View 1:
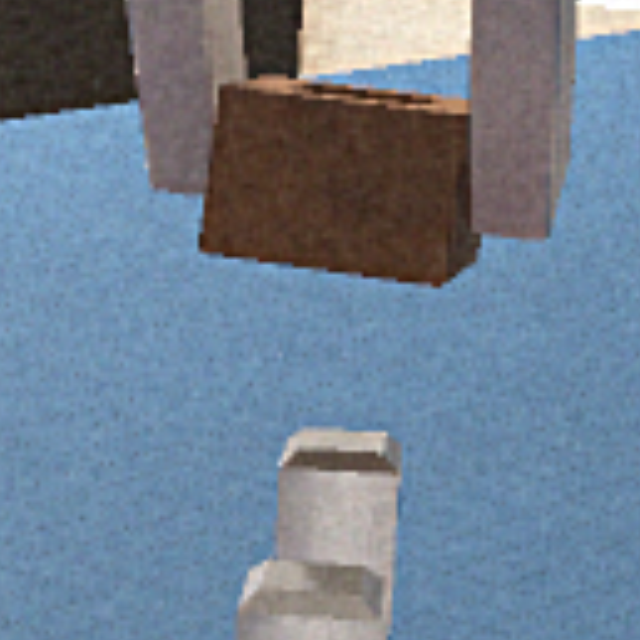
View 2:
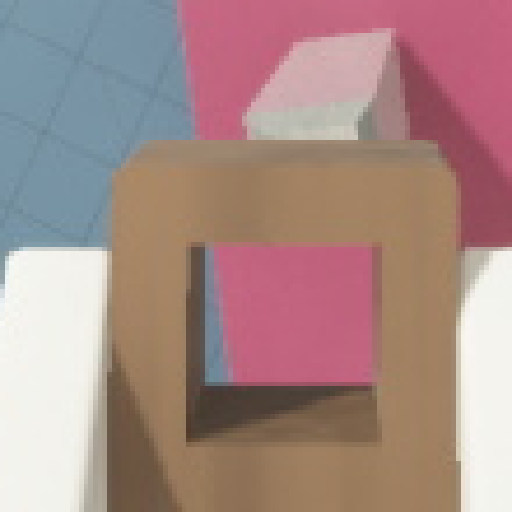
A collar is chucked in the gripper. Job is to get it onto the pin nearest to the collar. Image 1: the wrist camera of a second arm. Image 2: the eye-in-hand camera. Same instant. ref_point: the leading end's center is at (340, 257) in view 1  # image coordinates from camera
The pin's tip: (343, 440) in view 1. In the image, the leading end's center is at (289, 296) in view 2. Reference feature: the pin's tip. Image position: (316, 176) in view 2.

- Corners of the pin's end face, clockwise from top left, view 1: (304, 427), (386, 432), (383, 453), (298, 447)
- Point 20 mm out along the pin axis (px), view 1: (354, 247)
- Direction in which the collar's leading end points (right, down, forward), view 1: [-0.09, 0.97, 0.24]
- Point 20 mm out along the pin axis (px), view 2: (295, 230)
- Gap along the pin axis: 19.9 mm
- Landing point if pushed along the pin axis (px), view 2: (311, 234)
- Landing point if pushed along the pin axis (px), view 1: (328, 451)
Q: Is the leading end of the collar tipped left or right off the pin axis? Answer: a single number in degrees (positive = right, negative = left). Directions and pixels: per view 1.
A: -4.9
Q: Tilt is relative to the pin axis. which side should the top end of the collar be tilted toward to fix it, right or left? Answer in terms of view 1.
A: left
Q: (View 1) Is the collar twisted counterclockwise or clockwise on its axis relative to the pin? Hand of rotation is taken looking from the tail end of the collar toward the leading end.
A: Clockwise
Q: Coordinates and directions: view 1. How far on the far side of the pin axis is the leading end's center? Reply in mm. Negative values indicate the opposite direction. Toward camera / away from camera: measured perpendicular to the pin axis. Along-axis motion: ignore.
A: -5.0
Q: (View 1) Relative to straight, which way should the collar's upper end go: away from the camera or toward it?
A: Its upper end should go toward the camera.
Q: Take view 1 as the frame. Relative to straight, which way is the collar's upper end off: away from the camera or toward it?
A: Its upper end is off away from the camera.
